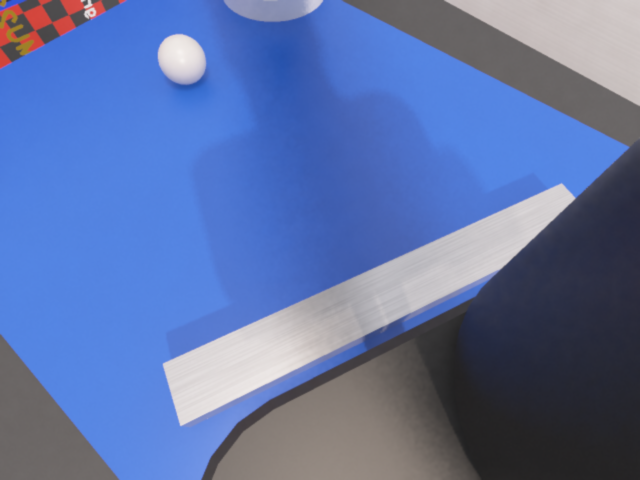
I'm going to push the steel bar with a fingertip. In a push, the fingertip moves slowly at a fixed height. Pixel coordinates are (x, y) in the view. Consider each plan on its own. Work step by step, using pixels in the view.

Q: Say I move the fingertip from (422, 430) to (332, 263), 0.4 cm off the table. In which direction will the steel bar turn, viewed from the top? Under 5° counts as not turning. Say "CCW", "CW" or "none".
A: Center of mass: (398, 290)
Looking along the push, its line passes 2.3 cm left of the center of mass.
Pushing on the left turns it clockwise.
Answer: CW

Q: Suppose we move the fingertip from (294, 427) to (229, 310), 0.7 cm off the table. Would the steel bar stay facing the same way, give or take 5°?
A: Center of mass: (398, 290)
Looking along the push, its line passes 7.8 cm left of the center of mass.
Pushing on the left turns it clockwise.
Answer: No.

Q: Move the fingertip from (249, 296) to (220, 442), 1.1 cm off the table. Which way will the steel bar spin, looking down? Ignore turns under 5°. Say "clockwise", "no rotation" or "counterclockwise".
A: Center of mass: (398, 290)
Looking along the push, its line passes 7.5 cm right of the center of mass.
Pushing on the right turns it counterclockwise.
Answer: counterclockwise
